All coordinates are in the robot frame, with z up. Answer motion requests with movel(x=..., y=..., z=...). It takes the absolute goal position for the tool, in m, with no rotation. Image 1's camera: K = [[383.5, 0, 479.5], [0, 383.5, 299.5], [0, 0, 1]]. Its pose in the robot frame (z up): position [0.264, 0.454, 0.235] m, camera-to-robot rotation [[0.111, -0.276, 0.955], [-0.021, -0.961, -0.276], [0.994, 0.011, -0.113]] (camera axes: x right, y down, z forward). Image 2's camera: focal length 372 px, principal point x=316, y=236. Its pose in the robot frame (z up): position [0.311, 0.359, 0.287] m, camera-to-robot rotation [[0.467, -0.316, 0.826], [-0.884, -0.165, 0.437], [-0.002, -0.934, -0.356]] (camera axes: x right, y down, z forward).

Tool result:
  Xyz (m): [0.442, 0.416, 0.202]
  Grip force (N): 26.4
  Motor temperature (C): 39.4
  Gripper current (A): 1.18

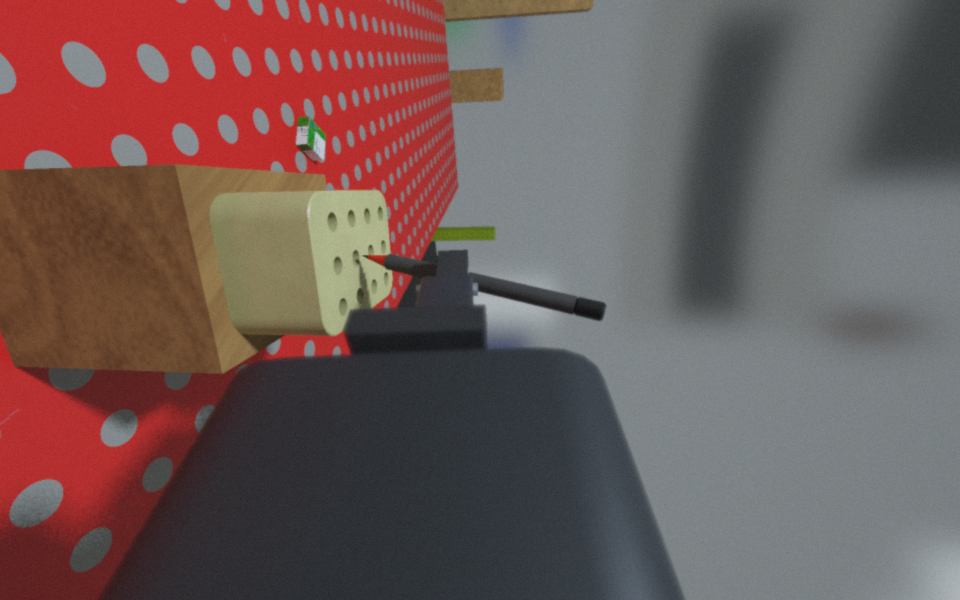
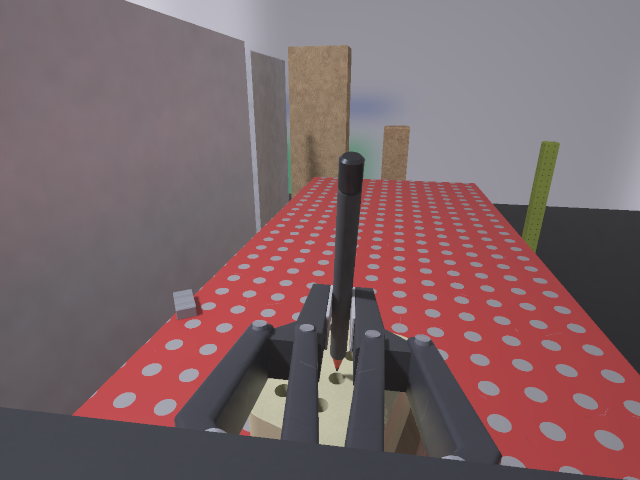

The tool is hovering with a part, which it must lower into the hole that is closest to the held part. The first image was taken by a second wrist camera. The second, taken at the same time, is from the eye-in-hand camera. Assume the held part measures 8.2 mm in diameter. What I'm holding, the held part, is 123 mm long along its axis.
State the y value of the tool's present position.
0.416

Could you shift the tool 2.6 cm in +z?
movel(x=0.442, y=0.416, z=0.228)
